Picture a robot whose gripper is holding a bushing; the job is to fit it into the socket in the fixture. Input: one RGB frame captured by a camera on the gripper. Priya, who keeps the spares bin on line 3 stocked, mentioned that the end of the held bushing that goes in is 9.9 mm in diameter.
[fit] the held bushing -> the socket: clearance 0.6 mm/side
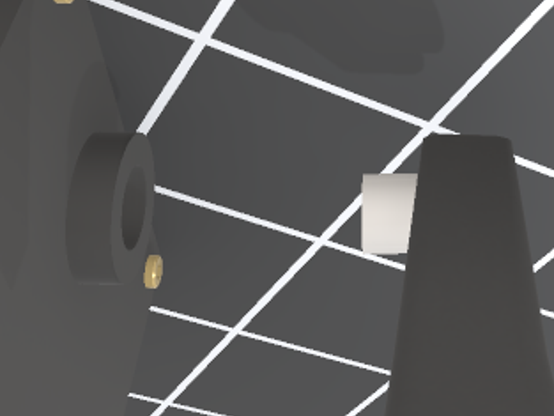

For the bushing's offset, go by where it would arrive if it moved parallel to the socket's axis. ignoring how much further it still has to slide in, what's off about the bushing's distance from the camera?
it's too close

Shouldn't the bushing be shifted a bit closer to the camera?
No

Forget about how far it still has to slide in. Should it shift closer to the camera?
No

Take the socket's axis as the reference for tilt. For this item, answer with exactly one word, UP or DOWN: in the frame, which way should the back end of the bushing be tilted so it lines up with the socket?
DOWN

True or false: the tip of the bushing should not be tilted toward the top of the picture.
False

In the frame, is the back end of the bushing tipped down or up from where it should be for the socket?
up
